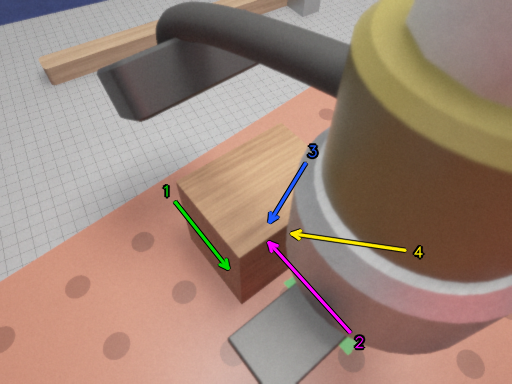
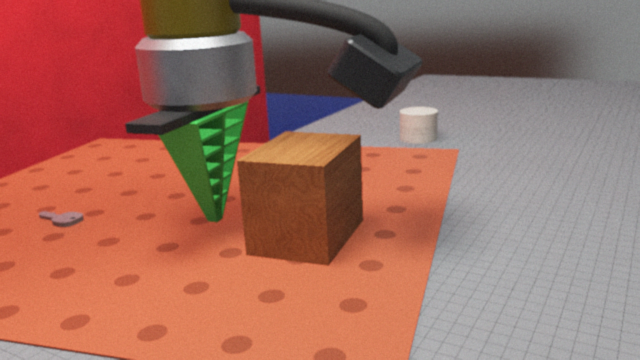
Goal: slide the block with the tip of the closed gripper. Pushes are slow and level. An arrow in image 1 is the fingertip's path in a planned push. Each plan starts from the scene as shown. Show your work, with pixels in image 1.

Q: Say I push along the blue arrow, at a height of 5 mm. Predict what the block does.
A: Center of mass: (261, 213)
Path: (305, 163) to (269, 221)
Looking along the push, its line passes 1 mm left of the center of mass.
That leaves almost no lever to turn it.
Answer: It slides along with almost no turn.

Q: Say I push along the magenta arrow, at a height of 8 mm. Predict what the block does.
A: Center of mass: (261, 213)
Path: (349, 332) to (269, 242)
The line of the push goes through the center of mass.
That leaves almost no lever to turn it.
Answer: It slides along with almost no turn.
